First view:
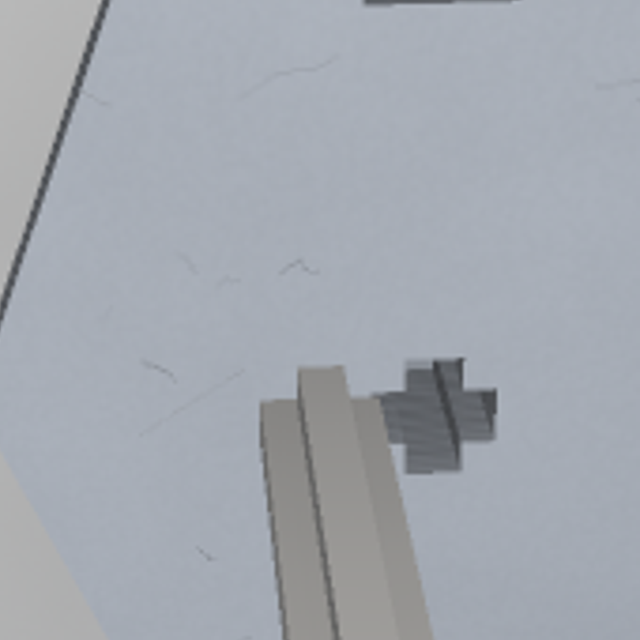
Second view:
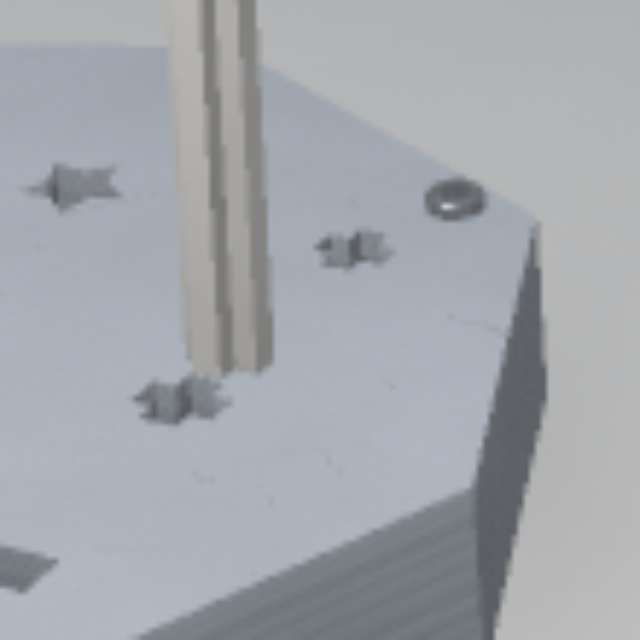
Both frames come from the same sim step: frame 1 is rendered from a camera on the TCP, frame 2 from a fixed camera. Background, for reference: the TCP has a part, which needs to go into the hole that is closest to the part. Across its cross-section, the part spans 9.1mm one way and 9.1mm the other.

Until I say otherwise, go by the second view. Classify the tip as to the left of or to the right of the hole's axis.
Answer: right

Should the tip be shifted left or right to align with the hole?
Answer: left

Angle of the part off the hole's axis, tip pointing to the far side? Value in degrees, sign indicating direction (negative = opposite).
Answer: -5

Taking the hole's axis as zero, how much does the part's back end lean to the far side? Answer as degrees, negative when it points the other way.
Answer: +5

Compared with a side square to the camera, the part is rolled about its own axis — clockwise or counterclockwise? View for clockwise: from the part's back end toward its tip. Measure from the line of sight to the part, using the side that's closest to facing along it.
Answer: clockwise

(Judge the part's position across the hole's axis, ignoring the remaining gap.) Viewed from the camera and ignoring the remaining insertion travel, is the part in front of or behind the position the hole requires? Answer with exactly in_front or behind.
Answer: in_front
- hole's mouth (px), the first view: (433, 417)
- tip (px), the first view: (318, 417)
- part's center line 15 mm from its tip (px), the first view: (337, 525)
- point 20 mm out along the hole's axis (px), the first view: (463, 531)
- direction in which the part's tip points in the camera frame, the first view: [-0.06, -0.57, 0.82]
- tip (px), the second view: (230, 361)
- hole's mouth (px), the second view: (182, 400)
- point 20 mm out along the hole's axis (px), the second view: (167, 239)
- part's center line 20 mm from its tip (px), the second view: (220, 188)
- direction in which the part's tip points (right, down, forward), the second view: [0.07, 0.93, 0.37]
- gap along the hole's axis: 9.9 mm
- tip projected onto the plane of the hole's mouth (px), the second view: (237, 441)
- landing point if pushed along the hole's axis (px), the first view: (312, 366)

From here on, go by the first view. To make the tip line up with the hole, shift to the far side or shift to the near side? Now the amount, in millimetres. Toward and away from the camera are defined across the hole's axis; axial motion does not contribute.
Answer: 6.6 mm to the far side
